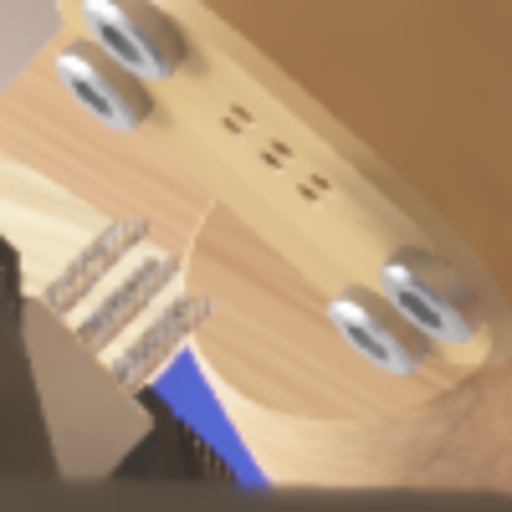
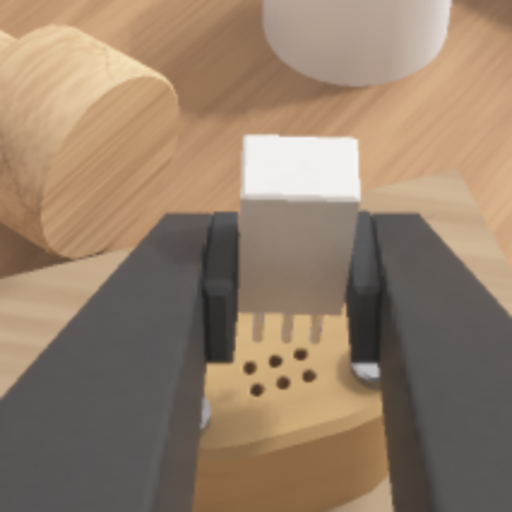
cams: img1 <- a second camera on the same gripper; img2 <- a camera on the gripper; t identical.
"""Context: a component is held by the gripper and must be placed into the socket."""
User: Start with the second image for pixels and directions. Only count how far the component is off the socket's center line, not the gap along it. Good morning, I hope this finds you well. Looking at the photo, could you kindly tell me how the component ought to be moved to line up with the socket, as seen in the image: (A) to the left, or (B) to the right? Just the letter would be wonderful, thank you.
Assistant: A
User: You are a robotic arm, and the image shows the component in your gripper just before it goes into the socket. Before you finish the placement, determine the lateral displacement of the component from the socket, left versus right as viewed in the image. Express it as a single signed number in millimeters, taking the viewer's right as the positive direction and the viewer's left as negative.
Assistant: +1 mm
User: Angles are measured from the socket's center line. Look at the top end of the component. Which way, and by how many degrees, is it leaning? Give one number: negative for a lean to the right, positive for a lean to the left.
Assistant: -3°
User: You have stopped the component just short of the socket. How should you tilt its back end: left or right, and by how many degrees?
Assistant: Left, 3°
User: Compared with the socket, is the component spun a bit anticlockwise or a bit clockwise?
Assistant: clockwise
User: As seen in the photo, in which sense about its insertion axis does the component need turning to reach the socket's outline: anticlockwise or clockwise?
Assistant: anticlockwise
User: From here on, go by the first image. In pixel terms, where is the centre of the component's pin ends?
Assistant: (165, 261)
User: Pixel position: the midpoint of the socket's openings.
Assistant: (277, 156)
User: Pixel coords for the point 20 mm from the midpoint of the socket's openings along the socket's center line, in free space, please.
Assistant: (11, 456)
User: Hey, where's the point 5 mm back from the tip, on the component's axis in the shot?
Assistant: (96, 332)
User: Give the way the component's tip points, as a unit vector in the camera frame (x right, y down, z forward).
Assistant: [0.67, -0.69, 0.27]
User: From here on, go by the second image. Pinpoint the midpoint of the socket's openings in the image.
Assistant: (278, 371)
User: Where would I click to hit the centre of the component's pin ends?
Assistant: (286, 326)
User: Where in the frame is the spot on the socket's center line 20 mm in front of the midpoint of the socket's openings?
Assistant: (275, 241)
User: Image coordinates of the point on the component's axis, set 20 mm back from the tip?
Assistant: (298, 185)
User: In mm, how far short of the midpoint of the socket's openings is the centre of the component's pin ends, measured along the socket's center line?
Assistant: 8 mm
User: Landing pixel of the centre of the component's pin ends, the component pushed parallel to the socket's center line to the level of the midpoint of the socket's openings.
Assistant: (286, 373)
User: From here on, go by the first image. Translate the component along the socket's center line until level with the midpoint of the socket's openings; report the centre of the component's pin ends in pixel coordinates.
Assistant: (268, 145)
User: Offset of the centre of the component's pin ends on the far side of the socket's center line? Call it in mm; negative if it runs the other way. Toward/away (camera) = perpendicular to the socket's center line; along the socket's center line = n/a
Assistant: 0
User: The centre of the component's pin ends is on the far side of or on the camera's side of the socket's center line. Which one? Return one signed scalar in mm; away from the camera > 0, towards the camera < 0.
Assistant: 0
